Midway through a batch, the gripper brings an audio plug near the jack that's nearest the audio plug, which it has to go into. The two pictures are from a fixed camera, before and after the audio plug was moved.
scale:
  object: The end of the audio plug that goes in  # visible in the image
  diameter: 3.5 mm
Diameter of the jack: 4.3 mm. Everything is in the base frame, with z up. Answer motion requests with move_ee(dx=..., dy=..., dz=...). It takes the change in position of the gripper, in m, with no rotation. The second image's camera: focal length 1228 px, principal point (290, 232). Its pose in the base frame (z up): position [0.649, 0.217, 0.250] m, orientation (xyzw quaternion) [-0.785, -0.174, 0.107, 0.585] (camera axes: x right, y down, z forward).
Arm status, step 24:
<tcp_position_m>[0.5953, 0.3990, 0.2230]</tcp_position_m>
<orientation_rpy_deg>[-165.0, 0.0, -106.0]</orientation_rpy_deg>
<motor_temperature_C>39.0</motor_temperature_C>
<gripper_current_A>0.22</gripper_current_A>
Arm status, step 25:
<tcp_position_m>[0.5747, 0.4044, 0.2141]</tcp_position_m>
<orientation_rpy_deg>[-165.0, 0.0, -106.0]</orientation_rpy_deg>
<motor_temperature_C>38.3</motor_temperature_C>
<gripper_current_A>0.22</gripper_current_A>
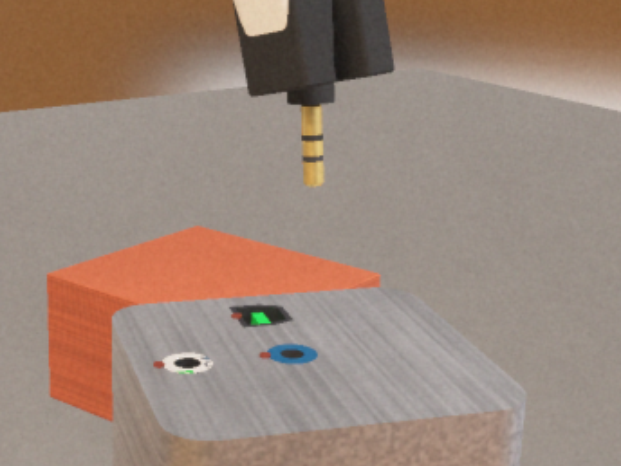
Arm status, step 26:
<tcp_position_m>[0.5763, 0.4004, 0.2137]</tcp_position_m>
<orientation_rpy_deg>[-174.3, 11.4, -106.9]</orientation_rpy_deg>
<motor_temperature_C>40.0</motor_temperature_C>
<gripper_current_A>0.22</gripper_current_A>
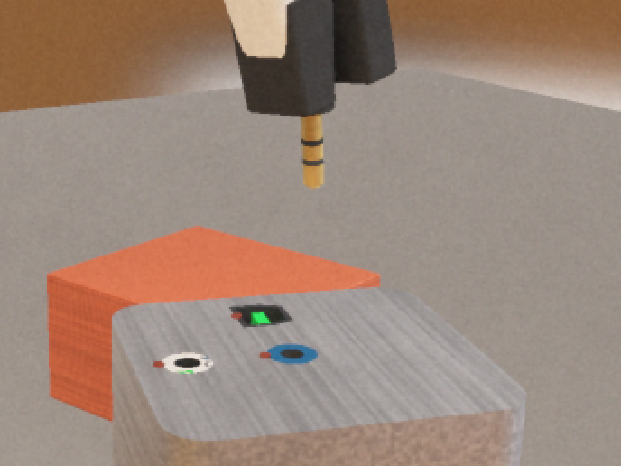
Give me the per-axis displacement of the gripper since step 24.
[-0.0190, 0.0014, -0.0093]
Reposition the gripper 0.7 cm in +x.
move_ee(dx=0.0070, dy=0.0000, dz=0.0000)
